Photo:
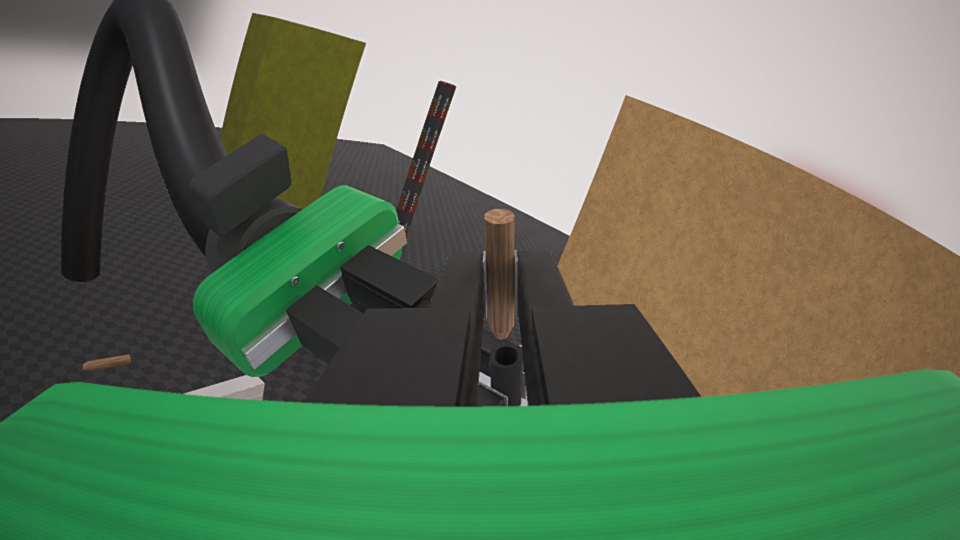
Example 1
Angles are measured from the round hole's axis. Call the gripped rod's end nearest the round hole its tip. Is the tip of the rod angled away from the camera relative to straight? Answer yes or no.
no
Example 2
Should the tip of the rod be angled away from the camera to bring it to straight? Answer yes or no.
yes
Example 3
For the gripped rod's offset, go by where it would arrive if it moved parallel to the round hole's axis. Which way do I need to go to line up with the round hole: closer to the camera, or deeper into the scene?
Deeper into the scene.
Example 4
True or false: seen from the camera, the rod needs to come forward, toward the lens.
False
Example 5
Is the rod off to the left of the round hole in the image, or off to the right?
It's off to the left.
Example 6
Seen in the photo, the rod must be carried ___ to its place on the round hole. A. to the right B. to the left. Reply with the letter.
A
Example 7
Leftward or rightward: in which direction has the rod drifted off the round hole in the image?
Leftward
